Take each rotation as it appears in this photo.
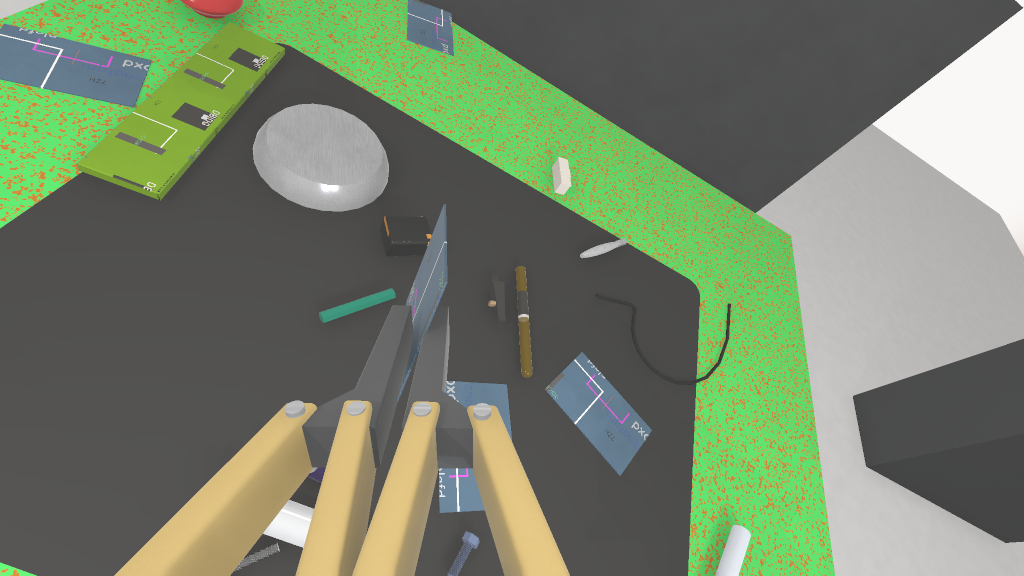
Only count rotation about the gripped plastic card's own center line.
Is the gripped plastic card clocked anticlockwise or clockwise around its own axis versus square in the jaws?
Clockwise
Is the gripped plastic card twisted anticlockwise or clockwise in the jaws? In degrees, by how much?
Clockwise, 22 degrees
